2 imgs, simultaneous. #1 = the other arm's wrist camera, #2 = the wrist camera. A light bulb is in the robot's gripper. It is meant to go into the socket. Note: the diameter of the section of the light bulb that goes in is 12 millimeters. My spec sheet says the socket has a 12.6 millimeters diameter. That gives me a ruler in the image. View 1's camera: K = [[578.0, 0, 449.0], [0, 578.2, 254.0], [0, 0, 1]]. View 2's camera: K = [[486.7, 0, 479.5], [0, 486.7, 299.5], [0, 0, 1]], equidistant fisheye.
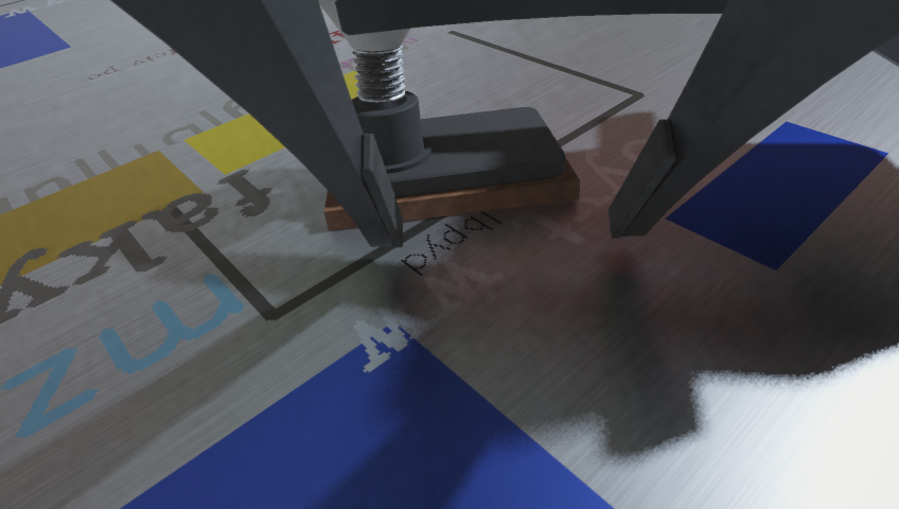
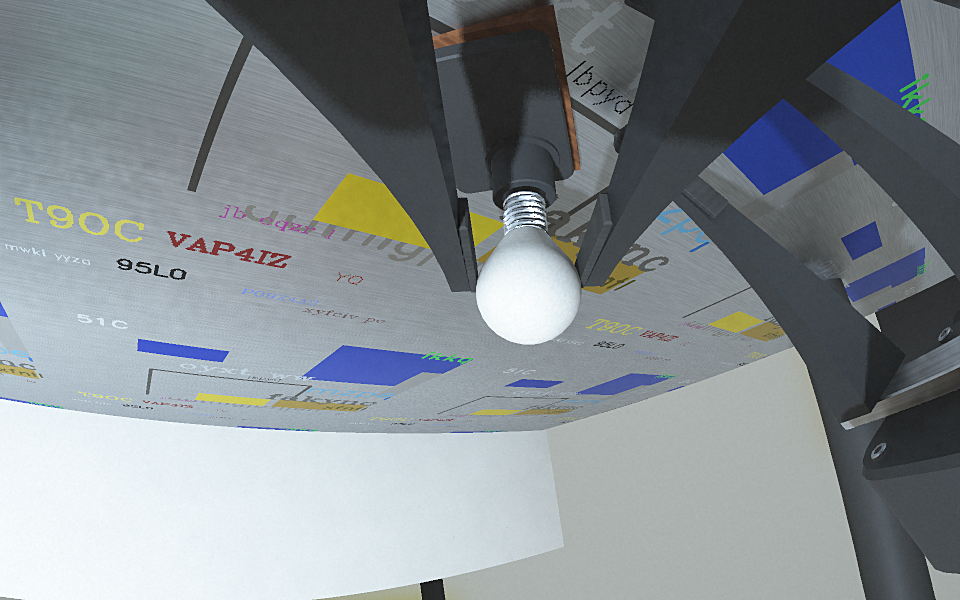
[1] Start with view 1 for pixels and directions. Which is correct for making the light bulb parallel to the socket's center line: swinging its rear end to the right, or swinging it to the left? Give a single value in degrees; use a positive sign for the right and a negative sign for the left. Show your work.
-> Leading end at (381, 95)
10 mm back along its center line: (377, 53)
If it were straight, that would be at (374, 53)
The difference has a component of 2.8 px to the right
At about 4.3 px/mm, that's 2.8 / 4.3 = 0.7 mm
Its rear end leans asin(0.7 / 10) = 4° that way, so its leading end points to the left
Answer: -4
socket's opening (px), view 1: (381, 101)
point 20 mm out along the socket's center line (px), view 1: (368, 14)
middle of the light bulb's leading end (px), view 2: (524, 202)
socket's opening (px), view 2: (524, 198)
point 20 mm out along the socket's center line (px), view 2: (528, 263)
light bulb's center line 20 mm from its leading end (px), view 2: (527, 265)
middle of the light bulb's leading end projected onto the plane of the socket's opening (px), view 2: (523, 198)
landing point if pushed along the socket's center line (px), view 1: (382, 101)
